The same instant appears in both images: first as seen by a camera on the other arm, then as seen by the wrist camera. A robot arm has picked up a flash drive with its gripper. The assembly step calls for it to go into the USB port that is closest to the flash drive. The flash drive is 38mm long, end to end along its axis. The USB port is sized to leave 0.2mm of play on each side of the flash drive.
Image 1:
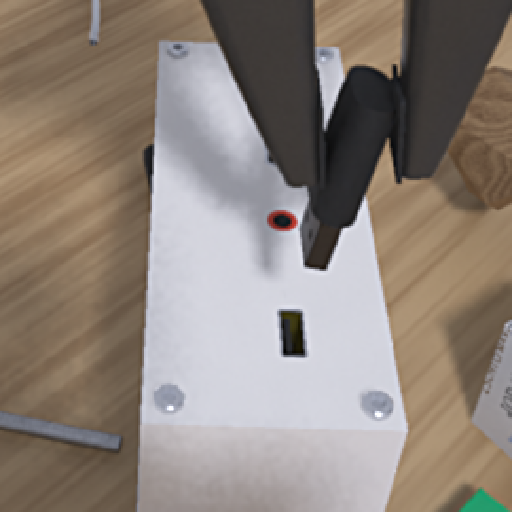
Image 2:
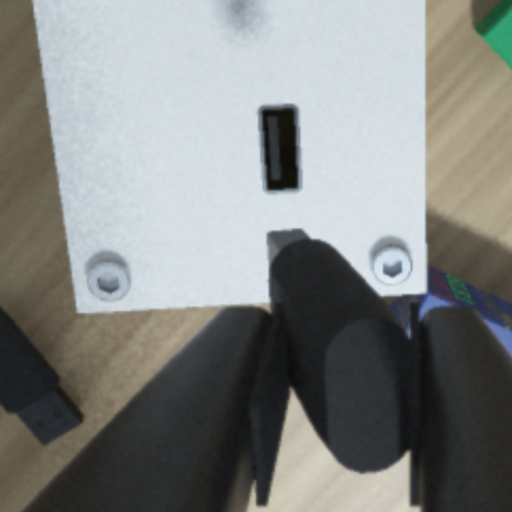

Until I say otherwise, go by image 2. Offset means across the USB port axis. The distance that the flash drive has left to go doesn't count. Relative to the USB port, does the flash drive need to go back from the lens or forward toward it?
Forward toward the lens, 7.1 mm.

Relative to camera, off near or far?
Far

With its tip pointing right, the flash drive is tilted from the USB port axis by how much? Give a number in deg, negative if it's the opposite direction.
-10

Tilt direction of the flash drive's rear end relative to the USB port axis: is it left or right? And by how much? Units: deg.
Right, 10°

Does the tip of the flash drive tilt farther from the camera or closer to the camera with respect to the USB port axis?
Farther

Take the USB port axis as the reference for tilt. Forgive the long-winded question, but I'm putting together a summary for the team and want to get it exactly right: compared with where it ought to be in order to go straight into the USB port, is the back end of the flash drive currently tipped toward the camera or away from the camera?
Toward

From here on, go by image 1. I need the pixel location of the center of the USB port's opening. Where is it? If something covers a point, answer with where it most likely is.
[292, 333]

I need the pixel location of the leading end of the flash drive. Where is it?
[312, 249]

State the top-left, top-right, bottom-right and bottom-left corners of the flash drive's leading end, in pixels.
[298, 227], [319, 231], [326, 272], [303, 268]

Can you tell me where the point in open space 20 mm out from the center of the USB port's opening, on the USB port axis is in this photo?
[302, 270]

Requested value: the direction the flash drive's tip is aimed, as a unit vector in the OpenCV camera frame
[-0.22, 0.81, 0.55]

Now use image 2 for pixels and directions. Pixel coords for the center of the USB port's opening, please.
[280, 149]

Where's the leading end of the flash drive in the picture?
[287, 277]

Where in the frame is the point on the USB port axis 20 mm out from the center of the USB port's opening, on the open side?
[283, 189]

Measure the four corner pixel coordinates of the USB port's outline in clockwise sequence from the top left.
[261, 109], [294, 107], [298, 189], [266, 190]

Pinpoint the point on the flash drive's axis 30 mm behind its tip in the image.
[348, 364]

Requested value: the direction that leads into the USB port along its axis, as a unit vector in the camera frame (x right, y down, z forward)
[-0.14, -0.38, 0.91]

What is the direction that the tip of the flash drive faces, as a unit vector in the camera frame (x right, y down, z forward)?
[-0.31, -0.29, 0.91]

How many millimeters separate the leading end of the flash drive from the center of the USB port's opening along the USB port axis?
33.4 mm

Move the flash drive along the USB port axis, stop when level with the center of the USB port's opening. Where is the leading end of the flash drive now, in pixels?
[282, 195]

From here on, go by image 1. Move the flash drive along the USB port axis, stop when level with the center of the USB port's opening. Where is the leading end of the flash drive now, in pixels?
[294, 359]
